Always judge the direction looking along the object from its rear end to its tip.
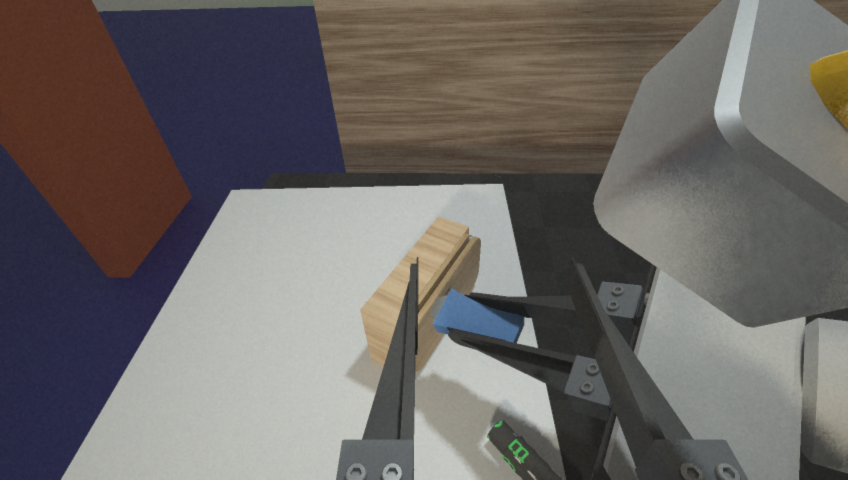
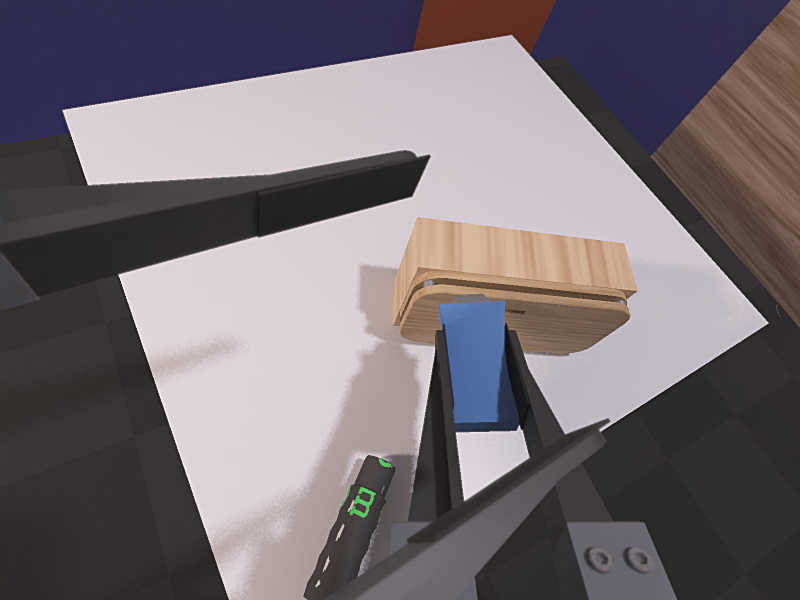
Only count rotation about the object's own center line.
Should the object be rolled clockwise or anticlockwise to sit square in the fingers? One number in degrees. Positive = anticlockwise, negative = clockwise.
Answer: -6
